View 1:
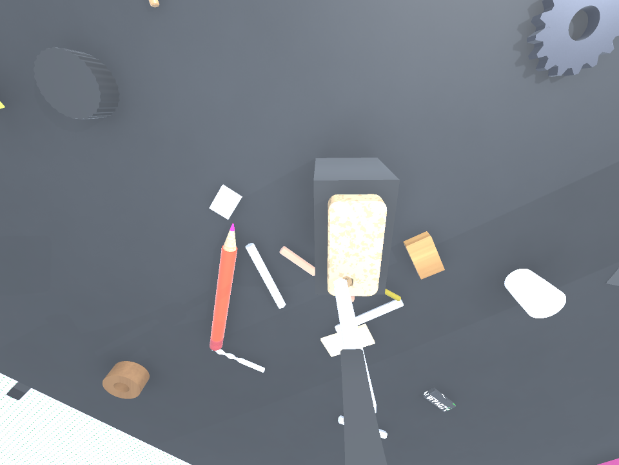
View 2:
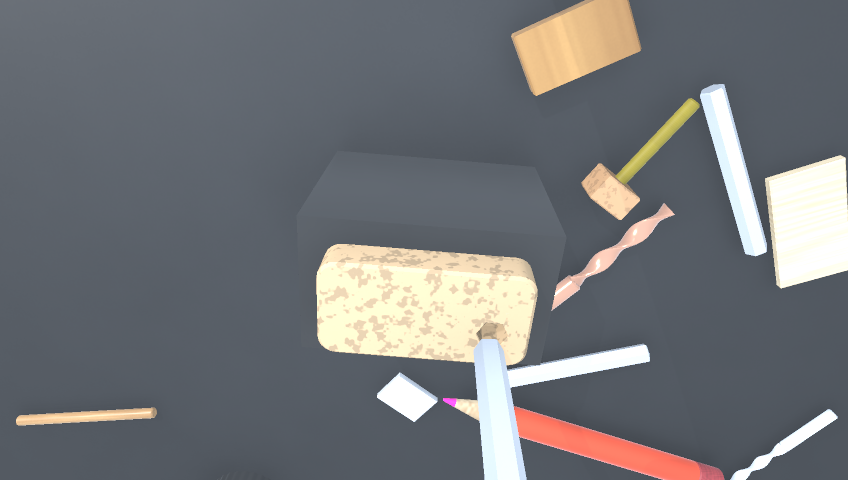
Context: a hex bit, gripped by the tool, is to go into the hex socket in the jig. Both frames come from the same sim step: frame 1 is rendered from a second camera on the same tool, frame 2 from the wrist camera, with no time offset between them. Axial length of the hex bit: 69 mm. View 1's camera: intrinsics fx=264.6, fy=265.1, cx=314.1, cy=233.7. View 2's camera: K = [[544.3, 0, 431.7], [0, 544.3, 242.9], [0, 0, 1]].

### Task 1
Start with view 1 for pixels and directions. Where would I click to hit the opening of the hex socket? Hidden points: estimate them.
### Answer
[346, 282]

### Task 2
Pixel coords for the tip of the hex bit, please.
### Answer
[340, 283]

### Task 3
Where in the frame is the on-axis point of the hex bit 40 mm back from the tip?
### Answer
[351, 340]

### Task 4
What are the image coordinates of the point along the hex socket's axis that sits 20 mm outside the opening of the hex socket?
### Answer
[349, 306]

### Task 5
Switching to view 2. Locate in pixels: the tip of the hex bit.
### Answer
[488, 349]

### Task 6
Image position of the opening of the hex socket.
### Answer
[492, 335]

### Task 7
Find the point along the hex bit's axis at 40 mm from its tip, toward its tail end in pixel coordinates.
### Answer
[503, 459]

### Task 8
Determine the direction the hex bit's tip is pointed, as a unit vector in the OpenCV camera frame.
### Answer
[0.02, -0.39, 0.92]

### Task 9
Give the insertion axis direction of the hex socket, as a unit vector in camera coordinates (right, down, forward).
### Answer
[0.03, -0.44, 0.90]

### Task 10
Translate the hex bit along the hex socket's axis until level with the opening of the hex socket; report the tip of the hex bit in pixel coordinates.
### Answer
[487, 345]

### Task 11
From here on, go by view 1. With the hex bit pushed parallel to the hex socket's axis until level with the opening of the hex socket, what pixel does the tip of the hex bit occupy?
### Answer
[339, 281]

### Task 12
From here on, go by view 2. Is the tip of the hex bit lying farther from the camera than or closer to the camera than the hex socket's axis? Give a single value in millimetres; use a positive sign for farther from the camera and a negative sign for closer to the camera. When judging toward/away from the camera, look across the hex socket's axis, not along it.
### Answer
+3.3

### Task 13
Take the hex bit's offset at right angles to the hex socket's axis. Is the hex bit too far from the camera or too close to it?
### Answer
Too far from the camera, by 3.3 mm.

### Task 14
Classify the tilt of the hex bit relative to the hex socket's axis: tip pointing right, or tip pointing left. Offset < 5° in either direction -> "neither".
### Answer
neither

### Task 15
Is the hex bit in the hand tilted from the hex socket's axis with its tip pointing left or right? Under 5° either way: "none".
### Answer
none

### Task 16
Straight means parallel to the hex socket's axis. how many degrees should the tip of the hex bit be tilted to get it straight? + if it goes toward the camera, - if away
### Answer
+3°

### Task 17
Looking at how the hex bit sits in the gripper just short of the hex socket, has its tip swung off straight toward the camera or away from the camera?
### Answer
Its tip has swung 3° away from the camera.

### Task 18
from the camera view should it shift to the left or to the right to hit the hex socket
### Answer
to the right

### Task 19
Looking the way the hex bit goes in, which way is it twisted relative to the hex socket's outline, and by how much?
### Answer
Counterclockwise, 4°

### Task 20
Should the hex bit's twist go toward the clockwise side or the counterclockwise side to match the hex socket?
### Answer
clockwise

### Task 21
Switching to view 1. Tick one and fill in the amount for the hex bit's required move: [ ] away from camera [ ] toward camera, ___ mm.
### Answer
Away from camera, 1.2 mm

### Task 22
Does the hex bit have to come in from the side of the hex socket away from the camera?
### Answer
No
